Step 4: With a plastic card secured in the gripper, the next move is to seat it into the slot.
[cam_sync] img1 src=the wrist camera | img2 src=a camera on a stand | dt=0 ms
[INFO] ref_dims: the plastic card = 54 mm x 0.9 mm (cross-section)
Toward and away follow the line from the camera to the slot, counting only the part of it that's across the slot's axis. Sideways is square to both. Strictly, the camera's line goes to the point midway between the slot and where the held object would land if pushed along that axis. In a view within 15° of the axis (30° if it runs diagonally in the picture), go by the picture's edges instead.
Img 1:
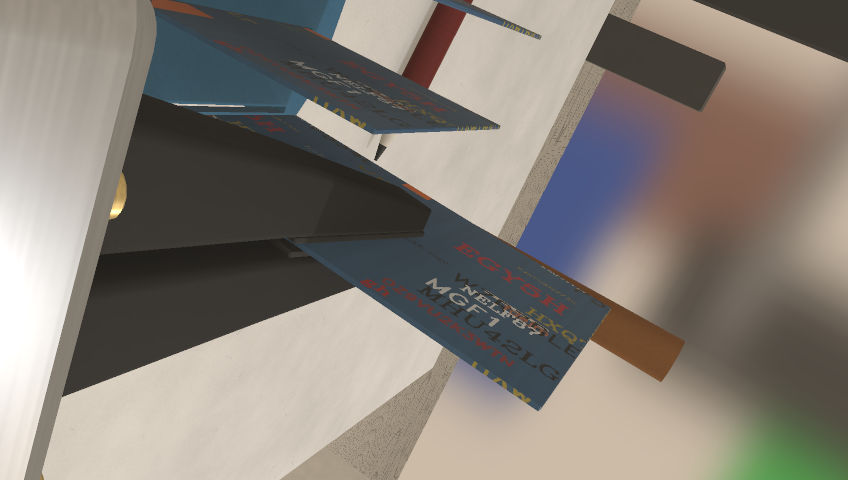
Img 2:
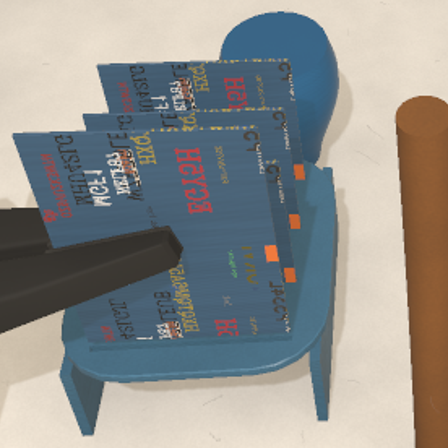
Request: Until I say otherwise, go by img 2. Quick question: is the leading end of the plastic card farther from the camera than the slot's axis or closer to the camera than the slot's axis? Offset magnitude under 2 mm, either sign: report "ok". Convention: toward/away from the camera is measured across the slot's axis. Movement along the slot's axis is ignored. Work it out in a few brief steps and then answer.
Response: Img 2: leading end at (190, 336), slot at (192, 343)
Img 1: leading end at (218, 116), slot at (205, 108)
Let g be the gap along the axis, d the offset away from img 2's camera, and s the offset to the right in img 2
s ≈ 0.0 mm
In img 2 it looks 1.9 mm out along the axis: 0.58 g + 0.81 d = 1.9
In img 1 it looks 2.9 mm out along the axis: 0.79 g - 0.39 d + 0.48 s = 2.9
Solving: g = 3.6 mm, d = -0.2 mm
So: ok
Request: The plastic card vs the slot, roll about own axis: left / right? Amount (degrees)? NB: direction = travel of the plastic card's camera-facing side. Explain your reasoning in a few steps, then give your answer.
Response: Across its leading end, its midline runs from (94, 341) to (285, 331)
Matched to the slot, that would run from (94, 341) to (285, 331)
So it's rolled about 0°
So: 0°
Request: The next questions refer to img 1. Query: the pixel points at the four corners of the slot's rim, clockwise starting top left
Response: (98, 101), (284, 106), (282, 112), (95, 110)
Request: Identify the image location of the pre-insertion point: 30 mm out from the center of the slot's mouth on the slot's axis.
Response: (317, 173)
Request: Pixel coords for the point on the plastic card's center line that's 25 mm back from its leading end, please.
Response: (310, 175)
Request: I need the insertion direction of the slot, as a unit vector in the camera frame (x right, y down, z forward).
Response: [-0.82, -0.48, 0.31]
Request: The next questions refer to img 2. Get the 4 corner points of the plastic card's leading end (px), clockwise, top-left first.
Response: (94, 339), (285, 330), (285, 332), (93, 342)
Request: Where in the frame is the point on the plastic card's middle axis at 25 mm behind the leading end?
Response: (176, 284)
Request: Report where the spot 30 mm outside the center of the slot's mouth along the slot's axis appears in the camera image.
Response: (175, 277)
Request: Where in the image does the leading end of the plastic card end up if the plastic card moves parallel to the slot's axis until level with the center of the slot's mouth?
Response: (192, 343)
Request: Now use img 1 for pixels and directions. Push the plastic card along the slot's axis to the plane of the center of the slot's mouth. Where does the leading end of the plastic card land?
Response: (205, 109)
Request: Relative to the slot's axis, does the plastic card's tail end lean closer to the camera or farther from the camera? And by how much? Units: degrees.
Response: 1° farther
